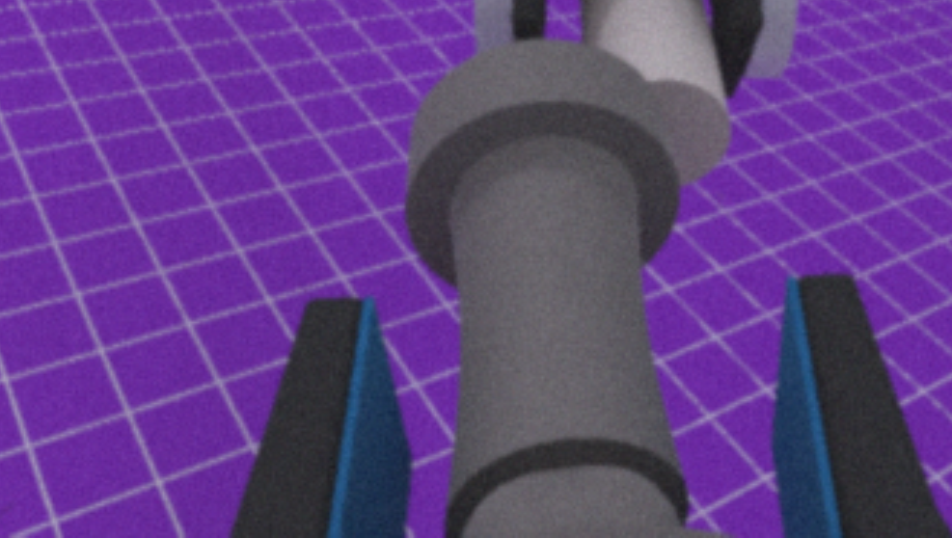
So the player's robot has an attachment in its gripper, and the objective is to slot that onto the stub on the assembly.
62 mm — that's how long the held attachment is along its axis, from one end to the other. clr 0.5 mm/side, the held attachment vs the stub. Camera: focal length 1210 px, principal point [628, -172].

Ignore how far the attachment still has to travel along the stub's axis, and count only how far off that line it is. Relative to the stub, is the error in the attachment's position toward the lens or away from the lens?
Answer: Toward the lens

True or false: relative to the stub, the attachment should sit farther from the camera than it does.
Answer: True

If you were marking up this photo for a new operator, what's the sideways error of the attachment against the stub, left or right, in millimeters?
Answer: Left, 10.8 mm

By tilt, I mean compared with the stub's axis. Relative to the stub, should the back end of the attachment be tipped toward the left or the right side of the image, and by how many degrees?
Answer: Toward the left side, 3 degrees
